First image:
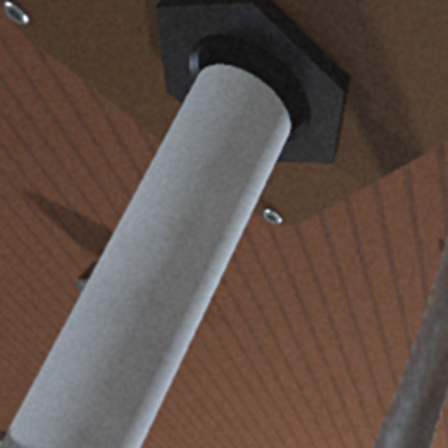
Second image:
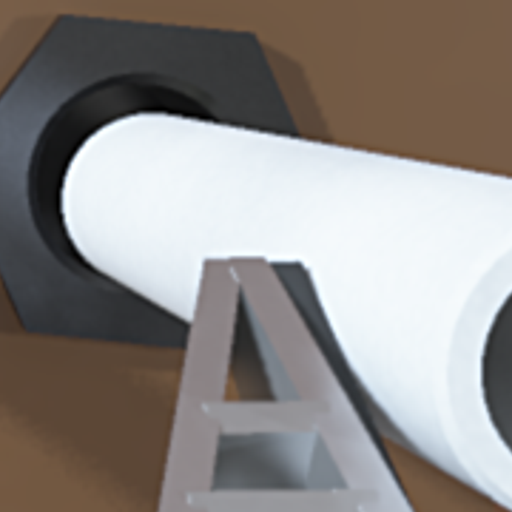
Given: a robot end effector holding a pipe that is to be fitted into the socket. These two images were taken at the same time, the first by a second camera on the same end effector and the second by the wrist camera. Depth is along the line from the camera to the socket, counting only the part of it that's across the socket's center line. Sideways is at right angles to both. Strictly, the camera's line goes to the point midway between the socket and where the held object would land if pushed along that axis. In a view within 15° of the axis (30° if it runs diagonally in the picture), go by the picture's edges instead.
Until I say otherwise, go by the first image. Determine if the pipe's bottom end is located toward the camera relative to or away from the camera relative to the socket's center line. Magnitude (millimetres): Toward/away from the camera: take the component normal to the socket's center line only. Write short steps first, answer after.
The first image: tip at (243, 107), socket at (250, 91)
The second image: tip at (151, 200), socket at (140, 183)
Let g be the gap along the axis, d the offset away from the first image's camera, and s the offset to the right in the first image
s ≈ 0.1 mm
In the first image it looks 3.0 mm out along the axis: 0.79 g + 0.61 d = 3.0
In the second image it looks 1.3 mm across the axis (down is positive): -0.89 d + 0.45 s = 1.3
Solving: g = 4.9 mm, d = -1.4 mm
So: toward, 1.4 mm
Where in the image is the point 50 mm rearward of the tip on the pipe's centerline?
(128, 335)
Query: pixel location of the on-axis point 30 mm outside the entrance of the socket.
(186, 218)
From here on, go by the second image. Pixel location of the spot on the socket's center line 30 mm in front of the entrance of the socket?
(217, 210)
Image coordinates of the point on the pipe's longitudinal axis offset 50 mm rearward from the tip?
(303, 256)
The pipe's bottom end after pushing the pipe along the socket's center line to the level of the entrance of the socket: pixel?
(140, 196)
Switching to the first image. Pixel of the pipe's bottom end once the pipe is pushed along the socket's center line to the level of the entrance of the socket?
(253, 87)
